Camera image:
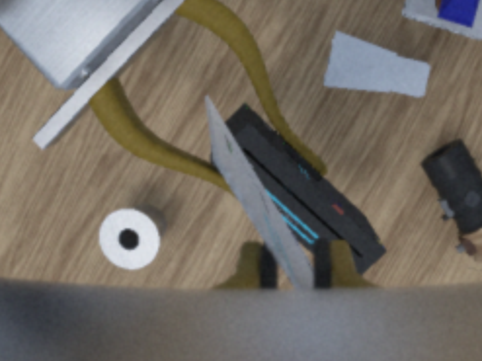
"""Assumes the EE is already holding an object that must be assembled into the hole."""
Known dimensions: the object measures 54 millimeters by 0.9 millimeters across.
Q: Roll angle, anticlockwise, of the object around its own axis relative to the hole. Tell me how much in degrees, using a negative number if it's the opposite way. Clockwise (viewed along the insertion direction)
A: -15
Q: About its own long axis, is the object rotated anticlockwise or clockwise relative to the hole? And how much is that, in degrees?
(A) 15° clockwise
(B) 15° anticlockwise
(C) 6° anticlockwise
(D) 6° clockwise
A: A
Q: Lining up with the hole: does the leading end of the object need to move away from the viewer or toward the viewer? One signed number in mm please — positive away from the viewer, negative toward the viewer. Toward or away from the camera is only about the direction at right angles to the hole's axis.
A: 21
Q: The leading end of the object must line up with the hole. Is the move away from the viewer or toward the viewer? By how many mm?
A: Away, 21 mm
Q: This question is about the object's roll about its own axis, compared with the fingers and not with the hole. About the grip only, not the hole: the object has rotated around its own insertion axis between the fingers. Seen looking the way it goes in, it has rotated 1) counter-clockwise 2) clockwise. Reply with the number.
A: 1
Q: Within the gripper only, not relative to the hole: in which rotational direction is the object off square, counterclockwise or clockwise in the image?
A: Counterclockwise
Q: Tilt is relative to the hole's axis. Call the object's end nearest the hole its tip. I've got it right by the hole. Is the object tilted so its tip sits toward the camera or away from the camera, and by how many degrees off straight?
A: Tip away from the camera, 3°
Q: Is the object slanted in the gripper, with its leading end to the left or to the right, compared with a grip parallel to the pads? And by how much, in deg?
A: Left, 8°
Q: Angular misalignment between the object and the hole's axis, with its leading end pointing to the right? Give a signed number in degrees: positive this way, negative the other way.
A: -3
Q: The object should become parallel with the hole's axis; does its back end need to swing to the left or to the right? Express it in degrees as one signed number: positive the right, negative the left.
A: -3
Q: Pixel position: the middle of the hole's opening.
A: (304, 205)
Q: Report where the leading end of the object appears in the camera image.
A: (257, 180)
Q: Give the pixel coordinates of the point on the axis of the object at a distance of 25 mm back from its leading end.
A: (267, 204)
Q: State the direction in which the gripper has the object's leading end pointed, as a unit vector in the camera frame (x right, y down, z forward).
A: [-0.11, 0.00, 0.99]
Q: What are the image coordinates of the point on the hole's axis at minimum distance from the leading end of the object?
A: (316, 239)
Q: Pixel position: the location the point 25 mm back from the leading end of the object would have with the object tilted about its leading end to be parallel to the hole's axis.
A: (263, 210)
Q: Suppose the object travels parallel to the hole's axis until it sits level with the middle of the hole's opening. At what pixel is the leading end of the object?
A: (253, 153)
